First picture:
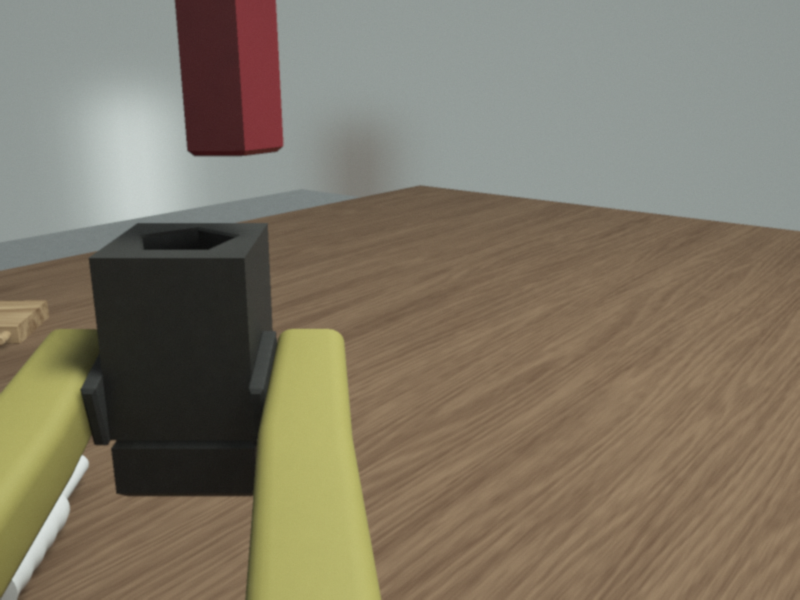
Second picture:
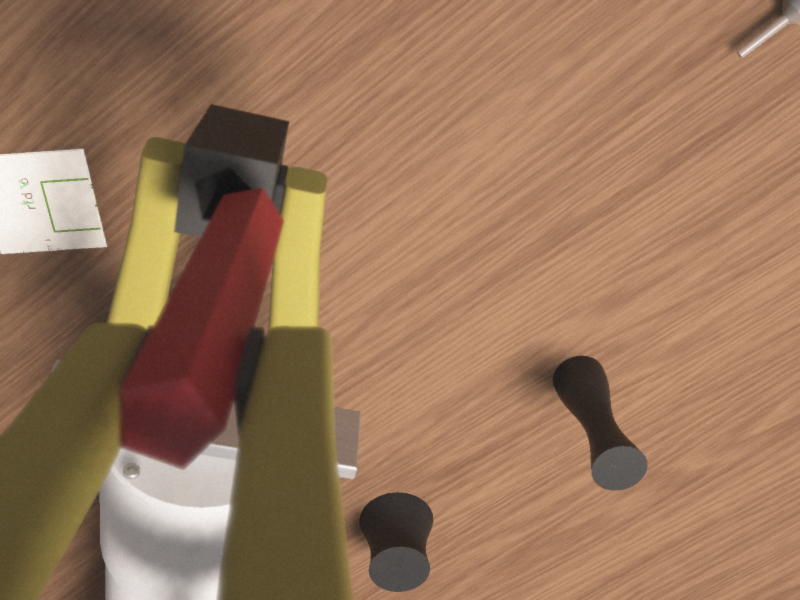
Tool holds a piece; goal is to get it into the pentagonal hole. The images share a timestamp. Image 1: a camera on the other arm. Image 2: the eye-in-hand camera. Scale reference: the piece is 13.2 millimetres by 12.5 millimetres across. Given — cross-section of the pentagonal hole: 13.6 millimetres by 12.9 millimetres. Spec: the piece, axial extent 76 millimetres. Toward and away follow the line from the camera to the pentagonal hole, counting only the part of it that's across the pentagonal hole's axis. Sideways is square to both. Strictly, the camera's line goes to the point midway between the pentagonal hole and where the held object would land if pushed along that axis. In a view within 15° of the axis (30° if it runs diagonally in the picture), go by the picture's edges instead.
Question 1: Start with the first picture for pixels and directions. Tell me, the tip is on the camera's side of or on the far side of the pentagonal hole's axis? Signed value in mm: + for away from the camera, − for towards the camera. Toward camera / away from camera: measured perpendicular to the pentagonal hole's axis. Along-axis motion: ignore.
0.7

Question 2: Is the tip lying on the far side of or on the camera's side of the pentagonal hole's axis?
Far side
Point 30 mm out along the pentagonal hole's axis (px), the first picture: (168, 9)

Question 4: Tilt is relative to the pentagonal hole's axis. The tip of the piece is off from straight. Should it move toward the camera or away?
away

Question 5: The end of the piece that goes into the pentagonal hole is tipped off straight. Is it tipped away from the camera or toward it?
toward

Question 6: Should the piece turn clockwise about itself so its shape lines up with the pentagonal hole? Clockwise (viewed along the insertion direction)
No
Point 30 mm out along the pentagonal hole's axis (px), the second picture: (200, 257)
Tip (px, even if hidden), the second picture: (250, 215)
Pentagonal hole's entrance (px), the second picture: (224, 198)
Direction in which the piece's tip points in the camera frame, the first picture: [0.02, 0.97, 0.25]
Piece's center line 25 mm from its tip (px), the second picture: (232, 262)
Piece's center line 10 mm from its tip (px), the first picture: (228, 77)
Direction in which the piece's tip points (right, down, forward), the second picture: [-0.02, -0.42, 0.91]
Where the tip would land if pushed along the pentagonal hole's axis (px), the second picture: (257, 195)
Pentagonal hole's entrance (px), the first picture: (186, 238)

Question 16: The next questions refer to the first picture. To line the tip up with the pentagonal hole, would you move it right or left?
Left

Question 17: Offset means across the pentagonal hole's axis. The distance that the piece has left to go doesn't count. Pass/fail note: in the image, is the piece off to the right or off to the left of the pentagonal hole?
Off to the right
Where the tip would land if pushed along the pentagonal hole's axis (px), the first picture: (238, 235)
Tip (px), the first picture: (233, 153)
